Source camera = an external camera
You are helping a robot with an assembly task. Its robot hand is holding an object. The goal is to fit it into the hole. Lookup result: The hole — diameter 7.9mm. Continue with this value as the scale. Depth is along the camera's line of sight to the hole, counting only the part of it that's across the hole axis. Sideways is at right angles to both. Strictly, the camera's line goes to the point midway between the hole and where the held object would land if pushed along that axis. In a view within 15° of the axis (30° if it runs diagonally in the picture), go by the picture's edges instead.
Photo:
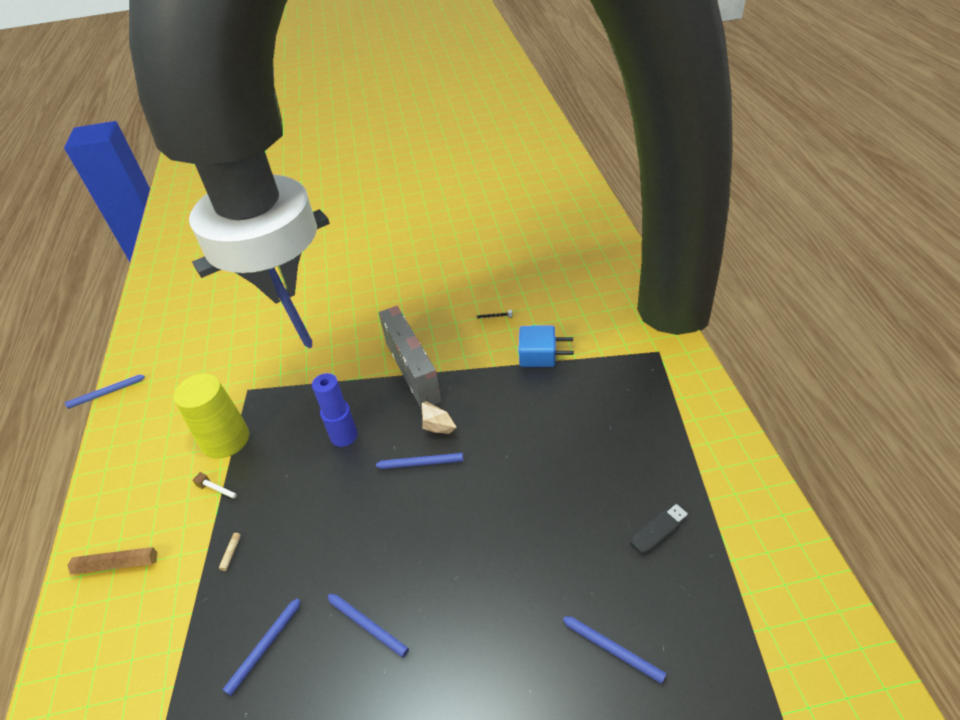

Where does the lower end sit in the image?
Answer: (310, 347)
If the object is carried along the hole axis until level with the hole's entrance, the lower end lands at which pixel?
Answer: (323, 382)
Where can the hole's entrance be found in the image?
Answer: (324, 382)
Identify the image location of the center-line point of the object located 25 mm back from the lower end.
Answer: (297, 323)
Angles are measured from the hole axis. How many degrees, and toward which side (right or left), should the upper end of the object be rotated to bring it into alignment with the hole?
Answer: 6° to the right
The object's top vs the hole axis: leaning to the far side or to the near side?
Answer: Far side
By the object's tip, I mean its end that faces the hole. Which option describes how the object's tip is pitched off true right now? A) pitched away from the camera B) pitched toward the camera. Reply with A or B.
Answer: B
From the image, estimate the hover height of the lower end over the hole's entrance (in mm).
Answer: 42.4
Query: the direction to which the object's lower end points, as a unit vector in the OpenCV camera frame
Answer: [0.23, 0.73, 0.64]
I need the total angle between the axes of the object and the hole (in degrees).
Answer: 10
